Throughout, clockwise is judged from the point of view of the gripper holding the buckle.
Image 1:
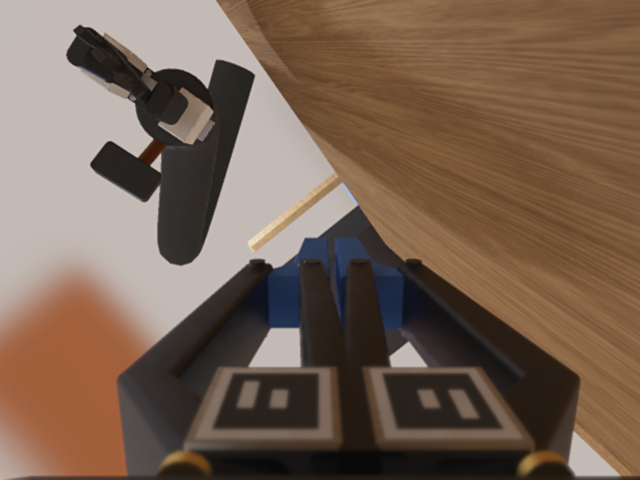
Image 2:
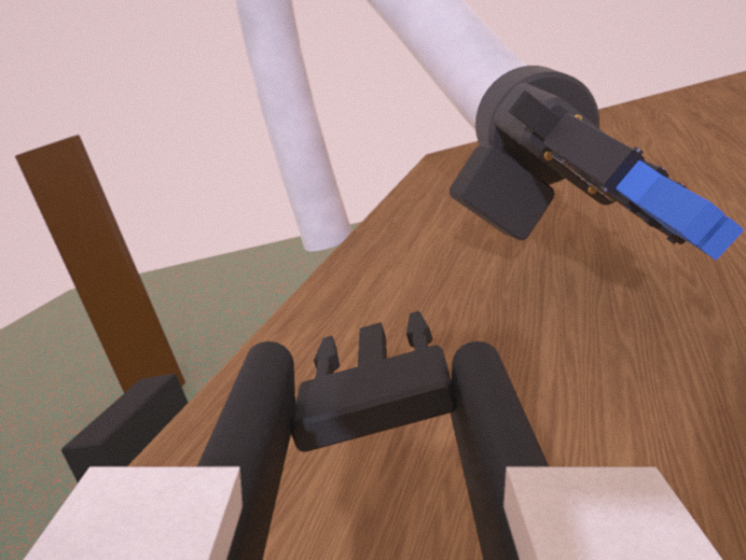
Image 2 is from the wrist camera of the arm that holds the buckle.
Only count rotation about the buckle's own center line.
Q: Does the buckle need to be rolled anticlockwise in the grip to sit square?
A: no

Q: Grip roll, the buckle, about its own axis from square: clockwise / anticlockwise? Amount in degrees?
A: anticlockwise, 17°

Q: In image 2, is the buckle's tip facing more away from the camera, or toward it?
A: away
